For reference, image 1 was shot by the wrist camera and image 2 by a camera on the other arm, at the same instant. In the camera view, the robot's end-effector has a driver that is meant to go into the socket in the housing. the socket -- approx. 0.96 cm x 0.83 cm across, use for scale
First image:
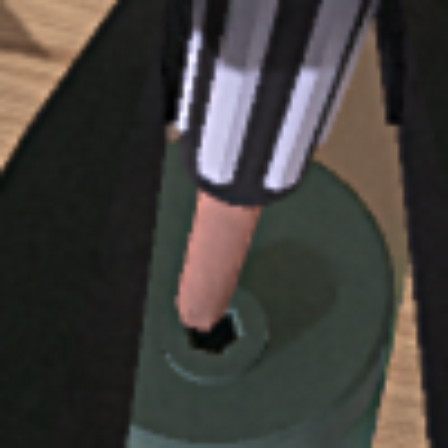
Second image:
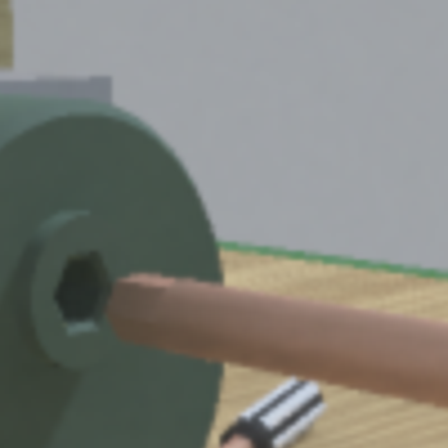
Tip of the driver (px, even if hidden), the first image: [200, 309]
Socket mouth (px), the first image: [213, 329]
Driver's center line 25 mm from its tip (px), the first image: [213, 262]
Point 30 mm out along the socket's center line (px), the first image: [201, 265]
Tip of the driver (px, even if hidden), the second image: [128, 306]
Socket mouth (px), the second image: [83, 292]
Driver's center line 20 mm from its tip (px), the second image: [237, 326]
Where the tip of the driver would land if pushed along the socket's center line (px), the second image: [96, 301]
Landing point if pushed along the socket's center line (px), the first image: [203, 319]

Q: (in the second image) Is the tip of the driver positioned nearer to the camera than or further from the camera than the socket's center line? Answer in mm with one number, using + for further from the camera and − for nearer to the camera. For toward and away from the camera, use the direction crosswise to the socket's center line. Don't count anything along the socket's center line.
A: 2.7

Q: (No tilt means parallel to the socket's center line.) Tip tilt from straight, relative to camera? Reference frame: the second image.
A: 10° away from the camera.

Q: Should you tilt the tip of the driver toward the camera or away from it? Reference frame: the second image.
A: toward

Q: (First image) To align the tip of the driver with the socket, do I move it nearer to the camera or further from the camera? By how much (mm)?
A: 2.4 mm nearer

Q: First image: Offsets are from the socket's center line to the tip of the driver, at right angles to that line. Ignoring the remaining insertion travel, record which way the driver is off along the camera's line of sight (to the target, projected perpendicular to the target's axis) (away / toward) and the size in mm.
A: Away, 2.4 mm
